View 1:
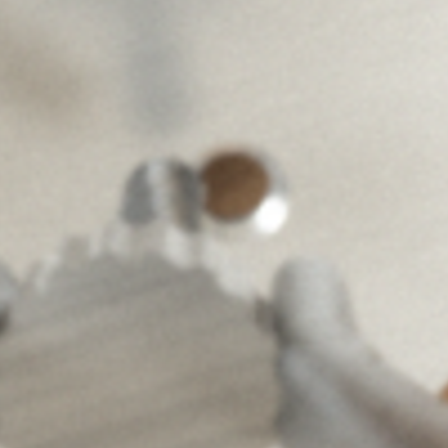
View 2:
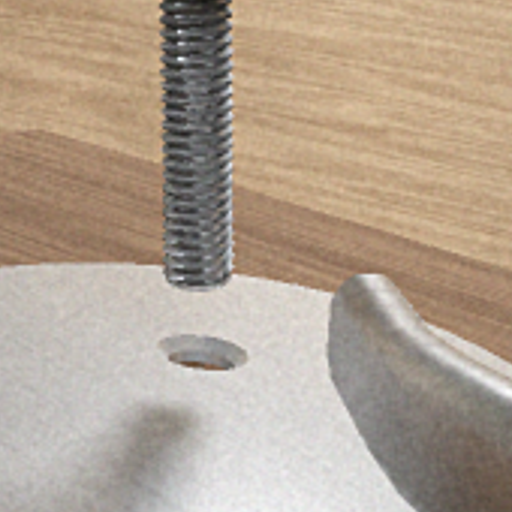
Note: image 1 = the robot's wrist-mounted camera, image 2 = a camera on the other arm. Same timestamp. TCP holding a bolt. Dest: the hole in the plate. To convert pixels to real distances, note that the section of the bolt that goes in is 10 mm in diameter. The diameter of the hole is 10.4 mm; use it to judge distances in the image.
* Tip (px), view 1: (164,194)
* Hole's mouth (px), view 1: (233,193)
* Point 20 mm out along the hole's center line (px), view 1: (243,259)
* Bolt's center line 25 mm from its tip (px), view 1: (155,255)
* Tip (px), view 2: (198,278)
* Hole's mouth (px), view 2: (202,352)
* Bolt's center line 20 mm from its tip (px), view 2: (197,142)
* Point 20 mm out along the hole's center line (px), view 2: (218,225)
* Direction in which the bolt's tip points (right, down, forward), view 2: [0.05, 0.91, 0.41]
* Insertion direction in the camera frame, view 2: [-0.08, 0.94, 0.32]
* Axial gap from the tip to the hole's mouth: 15 mm
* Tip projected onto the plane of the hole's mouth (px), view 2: (185,377)
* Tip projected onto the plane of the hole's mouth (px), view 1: (162,149)
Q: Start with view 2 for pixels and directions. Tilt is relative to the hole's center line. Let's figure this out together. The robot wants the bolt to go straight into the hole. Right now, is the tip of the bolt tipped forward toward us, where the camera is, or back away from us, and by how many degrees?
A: Back away from us, 6.3 degrees.
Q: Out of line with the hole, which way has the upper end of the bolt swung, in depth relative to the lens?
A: Toward the lens
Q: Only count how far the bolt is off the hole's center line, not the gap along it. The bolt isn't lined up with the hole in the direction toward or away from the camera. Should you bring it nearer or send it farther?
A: Farther
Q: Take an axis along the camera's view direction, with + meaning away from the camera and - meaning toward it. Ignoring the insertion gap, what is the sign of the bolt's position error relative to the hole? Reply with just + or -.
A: -
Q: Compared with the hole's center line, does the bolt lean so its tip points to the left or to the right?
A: Right
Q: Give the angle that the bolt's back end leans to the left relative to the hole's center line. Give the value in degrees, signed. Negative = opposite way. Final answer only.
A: 6.4
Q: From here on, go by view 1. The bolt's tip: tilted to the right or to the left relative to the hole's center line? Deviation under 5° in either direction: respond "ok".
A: ok
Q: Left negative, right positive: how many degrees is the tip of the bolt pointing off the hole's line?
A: 2.3°
